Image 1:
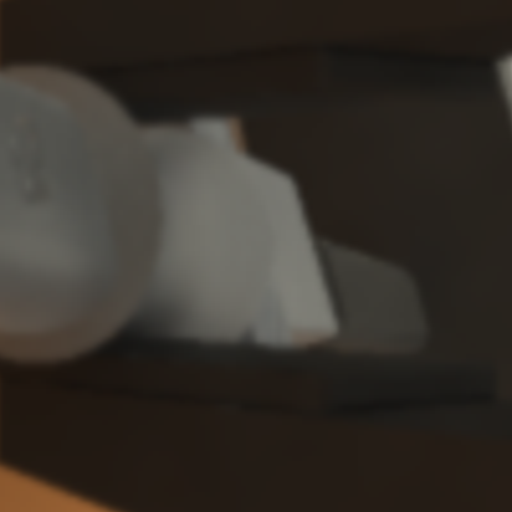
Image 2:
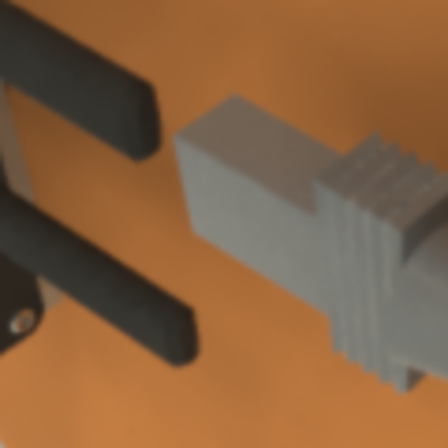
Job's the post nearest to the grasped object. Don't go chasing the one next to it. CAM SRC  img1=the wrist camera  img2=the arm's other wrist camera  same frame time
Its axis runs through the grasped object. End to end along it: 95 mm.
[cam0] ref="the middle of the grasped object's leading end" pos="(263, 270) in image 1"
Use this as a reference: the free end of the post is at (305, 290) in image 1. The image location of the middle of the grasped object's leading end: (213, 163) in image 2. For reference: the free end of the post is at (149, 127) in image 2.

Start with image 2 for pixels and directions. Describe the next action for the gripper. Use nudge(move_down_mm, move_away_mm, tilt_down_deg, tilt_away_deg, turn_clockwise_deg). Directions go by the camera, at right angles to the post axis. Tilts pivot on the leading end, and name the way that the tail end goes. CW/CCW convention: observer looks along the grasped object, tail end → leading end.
nudge(0.2, -2.7, 0, 0, 2)
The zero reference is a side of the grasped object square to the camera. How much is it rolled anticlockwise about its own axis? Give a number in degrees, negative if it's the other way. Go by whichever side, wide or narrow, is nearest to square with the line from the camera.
-35
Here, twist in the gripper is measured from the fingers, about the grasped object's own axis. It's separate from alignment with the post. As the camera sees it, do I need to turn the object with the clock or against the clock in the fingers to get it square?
with
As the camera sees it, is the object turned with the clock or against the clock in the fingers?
against
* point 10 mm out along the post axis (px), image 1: (283, 285)
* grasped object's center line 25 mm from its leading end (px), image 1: (194, 253)
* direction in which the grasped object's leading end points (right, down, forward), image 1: [0.35, 0.08, 0.93]
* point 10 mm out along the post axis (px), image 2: (210, 163)
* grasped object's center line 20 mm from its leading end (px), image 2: (339, 239)
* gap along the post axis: 8 mm
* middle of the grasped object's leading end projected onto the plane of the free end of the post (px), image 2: (163, 133)
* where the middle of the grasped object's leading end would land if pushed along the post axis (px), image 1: (282, 274)
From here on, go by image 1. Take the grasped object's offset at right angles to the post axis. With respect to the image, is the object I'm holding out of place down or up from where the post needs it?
up
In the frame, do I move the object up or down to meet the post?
down
